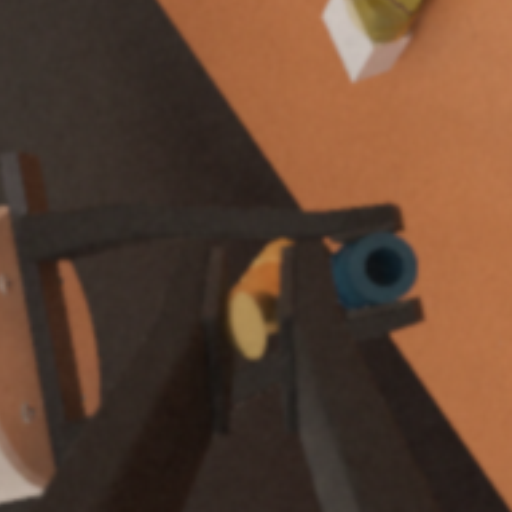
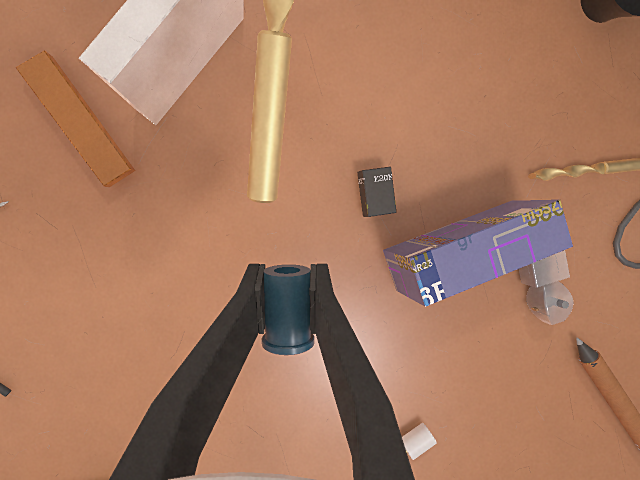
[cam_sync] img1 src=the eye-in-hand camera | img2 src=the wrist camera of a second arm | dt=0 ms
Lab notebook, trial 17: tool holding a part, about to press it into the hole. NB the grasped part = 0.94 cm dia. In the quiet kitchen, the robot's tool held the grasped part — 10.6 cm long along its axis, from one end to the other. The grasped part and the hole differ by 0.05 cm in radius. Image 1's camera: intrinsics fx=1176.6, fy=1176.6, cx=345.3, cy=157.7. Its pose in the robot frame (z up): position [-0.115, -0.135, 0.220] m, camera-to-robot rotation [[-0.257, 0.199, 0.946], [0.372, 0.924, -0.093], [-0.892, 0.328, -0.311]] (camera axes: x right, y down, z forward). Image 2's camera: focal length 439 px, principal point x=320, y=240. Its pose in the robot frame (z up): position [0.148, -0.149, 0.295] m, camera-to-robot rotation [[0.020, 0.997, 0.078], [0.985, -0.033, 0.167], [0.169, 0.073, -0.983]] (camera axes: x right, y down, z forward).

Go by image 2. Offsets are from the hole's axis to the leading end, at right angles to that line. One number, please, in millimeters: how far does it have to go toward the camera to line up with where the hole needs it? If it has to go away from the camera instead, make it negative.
-27.8 mm
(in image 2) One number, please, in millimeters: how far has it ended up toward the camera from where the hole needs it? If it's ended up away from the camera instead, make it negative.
+27.8 mm
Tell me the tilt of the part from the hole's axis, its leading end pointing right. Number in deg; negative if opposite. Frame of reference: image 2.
-6
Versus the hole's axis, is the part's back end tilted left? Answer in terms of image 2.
No
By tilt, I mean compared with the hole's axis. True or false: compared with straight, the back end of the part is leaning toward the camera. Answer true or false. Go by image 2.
true
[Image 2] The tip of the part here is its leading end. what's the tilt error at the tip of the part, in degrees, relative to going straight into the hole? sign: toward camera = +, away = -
-11°
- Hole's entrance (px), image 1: x=384, y=267
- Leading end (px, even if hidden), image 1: x=282, y=260
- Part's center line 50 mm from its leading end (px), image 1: x=270, y=283
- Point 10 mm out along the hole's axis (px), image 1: x=391, y=264
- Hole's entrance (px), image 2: x=287, y=270
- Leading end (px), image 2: x=261, y=199
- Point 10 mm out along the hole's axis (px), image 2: x=286, y=245
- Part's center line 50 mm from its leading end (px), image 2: x=276, y=22
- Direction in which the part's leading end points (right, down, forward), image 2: [-0.12, 0.93, 0.36]
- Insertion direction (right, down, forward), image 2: [0.00, 0.98, 0.19]
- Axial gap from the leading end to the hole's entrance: 30.4 mm
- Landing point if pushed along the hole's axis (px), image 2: x=264, y=293
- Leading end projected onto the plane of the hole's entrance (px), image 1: x=271, y=269
